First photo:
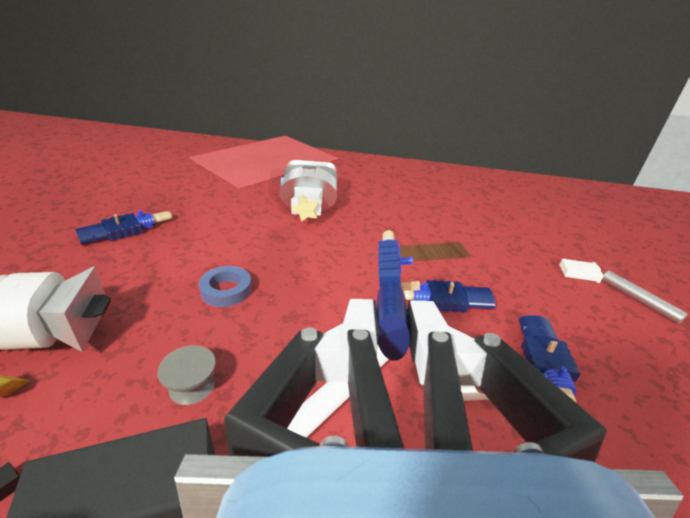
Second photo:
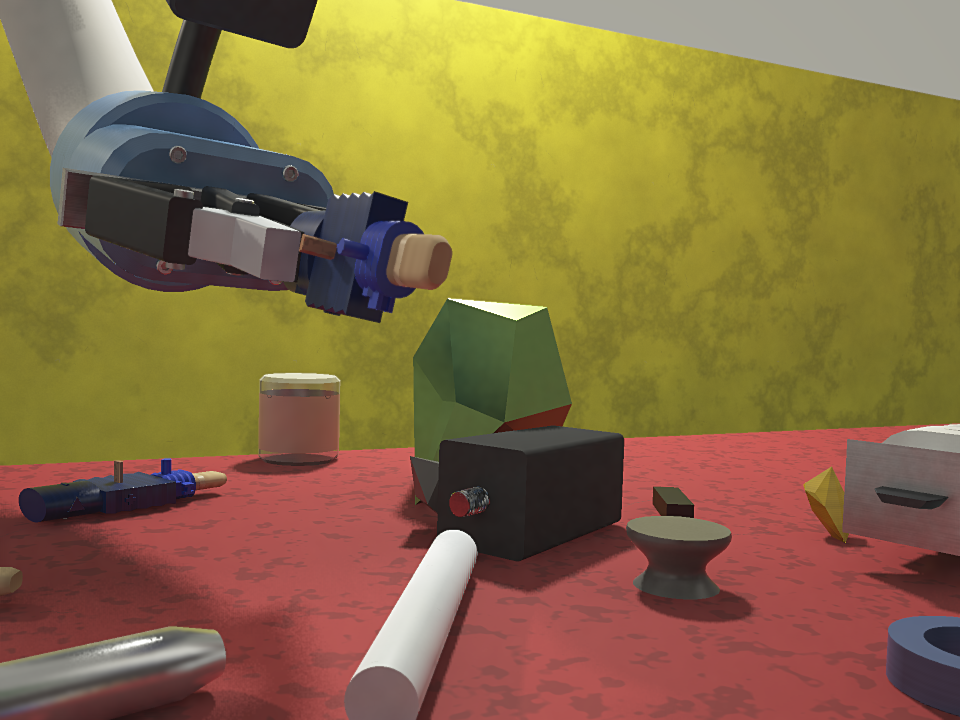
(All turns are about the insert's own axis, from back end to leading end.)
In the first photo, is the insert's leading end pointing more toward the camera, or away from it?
away
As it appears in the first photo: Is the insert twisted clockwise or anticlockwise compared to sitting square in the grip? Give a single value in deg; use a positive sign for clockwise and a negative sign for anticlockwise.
-8
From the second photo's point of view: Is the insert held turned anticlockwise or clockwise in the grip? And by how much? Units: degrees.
clockwise, 8°
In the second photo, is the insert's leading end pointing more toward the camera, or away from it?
toward
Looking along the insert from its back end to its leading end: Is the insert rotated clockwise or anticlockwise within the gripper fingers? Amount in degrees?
anticlockwise, 8°
